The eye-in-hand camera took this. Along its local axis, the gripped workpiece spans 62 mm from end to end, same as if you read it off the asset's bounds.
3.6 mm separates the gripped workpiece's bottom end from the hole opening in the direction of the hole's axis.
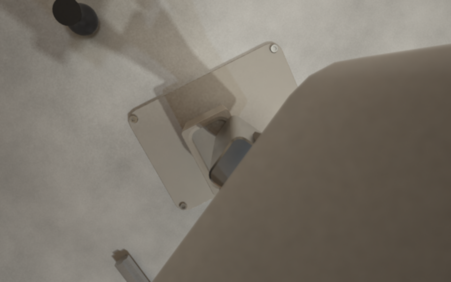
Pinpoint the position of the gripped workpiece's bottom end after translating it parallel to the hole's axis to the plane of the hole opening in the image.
(246, 142)
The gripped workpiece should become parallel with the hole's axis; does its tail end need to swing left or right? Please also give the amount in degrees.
Right, 4°
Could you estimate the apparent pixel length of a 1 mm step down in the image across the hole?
1.6
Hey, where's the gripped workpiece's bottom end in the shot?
(246, 144)
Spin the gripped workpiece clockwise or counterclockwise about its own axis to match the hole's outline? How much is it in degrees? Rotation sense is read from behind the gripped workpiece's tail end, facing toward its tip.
Clockwise, 29°
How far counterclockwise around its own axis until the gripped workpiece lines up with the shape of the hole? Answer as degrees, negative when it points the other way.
-29
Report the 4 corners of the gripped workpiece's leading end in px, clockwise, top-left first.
(233, 114), (279, 146), (260, 172), (213, 141)
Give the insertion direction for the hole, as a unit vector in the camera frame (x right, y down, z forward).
[-0.08, -0.19, 0.98]
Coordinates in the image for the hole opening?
(221, 153)
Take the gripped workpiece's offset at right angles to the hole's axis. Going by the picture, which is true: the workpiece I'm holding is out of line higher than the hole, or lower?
higher
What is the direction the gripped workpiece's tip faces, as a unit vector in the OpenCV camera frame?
[0.00, -0.22, 0.98]
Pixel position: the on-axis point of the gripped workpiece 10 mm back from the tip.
(248, 148)
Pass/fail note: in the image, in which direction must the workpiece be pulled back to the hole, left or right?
Left
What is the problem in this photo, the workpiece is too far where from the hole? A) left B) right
B
